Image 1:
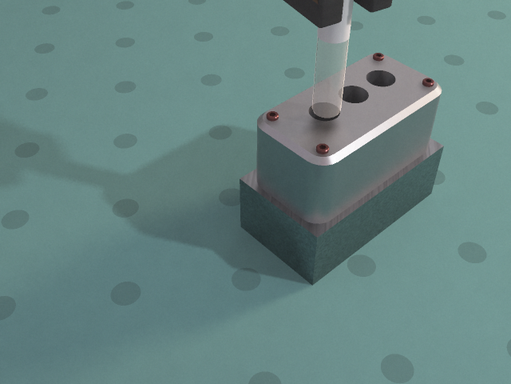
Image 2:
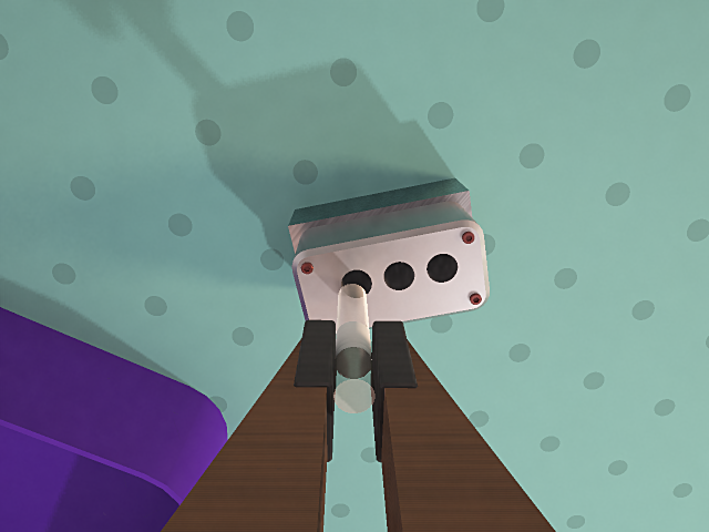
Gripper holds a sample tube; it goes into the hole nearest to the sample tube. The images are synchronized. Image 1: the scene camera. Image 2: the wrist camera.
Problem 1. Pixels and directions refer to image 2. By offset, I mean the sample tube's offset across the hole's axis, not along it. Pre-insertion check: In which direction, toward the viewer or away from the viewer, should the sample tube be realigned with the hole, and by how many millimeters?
Toward the viewer, 2.8 mm
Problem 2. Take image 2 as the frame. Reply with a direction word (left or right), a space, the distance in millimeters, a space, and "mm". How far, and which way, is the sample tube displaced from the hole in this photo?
left 1.6 mm
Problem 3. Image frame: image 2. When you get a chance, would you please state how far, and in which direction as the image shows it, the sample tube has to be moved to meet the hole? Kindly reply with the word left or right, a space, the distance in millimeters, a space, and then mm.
right 1.6 mm
